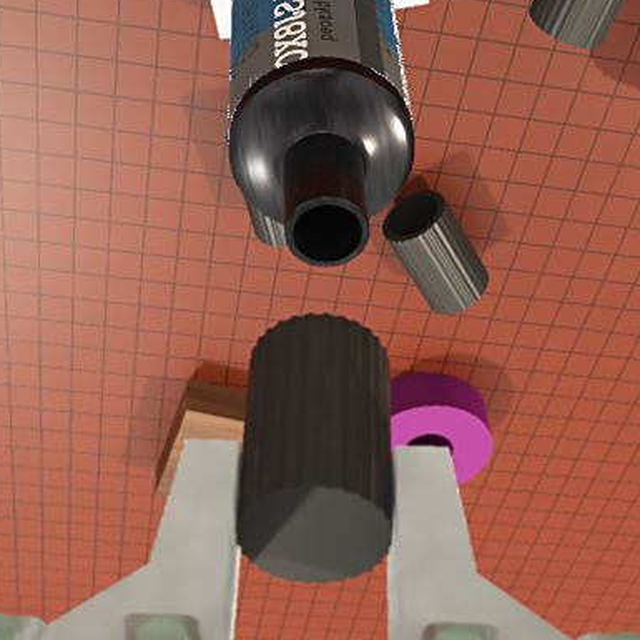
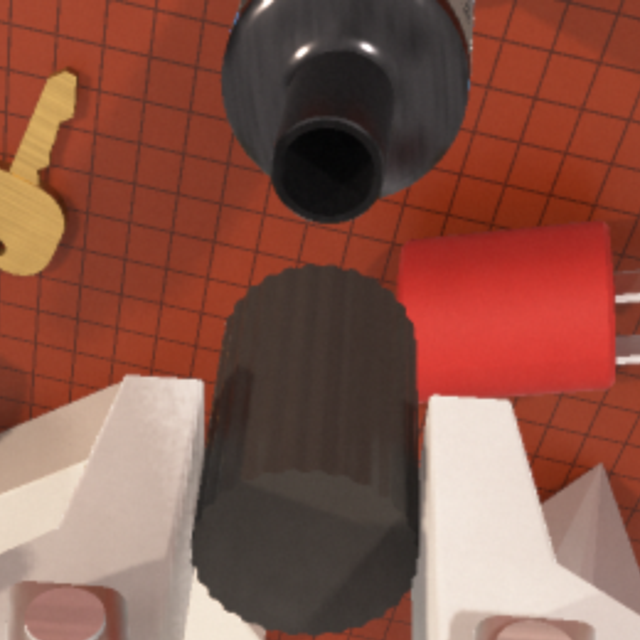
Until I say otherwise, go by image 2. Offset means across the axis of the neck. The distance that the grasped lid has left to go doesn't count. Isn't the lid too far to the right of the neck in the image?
Yes
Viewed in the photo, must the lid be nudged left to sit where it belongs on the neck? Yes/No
Yes
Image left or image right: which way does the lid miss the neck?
Image right
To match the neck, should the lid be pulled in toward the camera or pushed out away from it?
Pulled in
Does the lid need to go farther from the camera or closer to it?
Closer to the camera, by 1.3 mm.
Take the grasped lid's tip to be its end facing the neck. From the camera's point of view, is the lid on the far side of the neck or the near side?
The far side
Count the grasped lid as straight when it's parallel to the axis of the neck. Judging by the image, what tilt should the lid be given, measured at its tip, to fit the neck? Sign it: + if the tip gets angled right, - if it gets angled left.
3.4°
